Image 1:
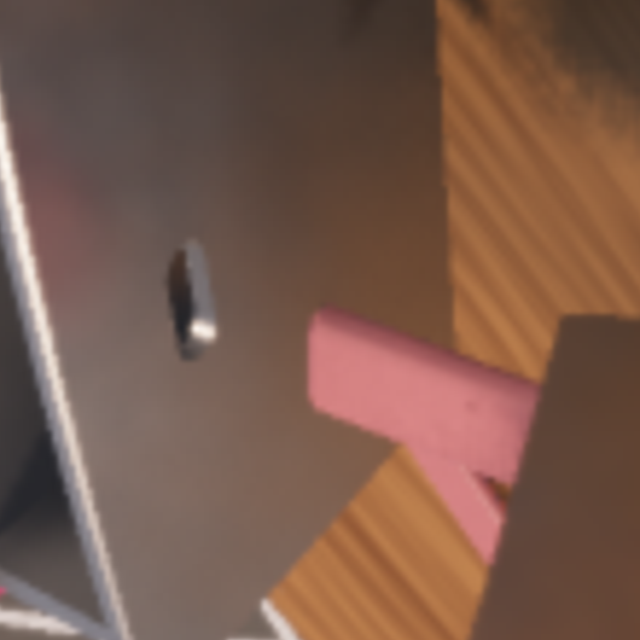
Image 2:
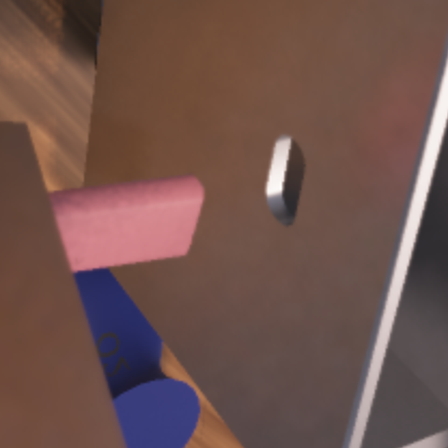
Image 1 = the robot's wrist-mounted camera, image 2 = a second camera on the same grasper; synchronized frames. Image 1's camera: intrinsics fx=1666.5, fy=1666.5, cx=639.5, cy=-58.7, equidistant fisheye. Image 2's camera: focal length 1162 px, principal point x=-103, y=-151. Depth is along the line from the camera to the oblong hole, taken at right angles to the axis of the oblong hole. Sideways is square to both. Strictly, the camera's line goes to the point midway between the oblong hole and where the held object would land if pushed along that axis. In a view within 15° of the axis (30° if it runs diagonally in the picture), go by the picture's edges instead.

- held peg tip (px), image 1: x=316, y=353
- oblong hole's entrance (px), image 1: x=191, y=302
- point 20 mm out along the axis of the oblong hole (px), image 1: x=435, y=397
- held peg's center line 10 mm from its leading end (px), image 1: x=451, y=406
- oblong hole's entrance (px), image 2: x=285, y=180
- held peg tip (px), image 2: x=191, y=214
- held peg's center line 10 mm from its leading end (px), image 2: x=95, y=227
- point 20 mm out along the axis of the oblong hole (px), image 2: x=105, y=232
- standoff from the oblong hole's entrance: 11 mm
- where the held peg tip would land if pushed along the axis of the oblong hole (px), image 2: x=287, y=186
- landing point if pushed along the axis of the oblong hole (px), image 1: x=187, y=302
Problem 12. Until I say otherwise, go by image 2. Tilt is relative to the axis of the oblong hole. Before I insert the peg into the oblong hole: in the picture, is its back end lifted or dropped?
Lifted
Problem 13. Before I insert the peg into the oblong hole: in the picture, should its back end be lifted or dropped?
Dropped
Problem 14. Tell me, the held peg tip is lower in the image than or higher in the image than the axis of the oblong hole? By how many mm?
lower, 1 mm
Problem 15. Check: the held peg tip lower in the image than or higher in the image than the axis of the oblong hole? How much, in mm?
lower, 1 mm
